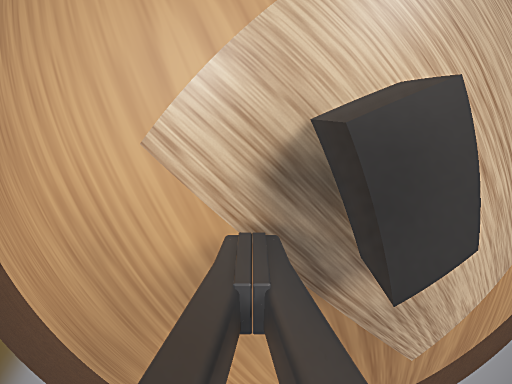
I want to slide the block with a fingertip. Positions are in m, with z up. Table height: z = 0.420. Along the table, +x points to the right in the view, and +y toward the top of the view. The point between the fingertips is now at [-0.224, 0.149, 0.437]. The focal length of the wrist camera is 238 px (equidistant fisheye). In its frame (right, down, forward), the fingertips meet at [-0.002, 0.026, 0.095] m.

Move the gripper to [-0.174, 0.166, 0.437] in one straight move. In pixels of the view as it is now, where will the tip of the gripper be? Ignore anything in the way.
[372, 216]

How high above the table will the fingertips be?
0.017 m

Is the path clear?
No

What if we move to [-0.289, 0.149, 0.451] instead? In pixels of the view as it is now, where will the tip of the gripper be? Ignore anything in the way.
[97, 266]

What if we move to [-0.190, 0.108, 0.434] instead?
[316, 315]
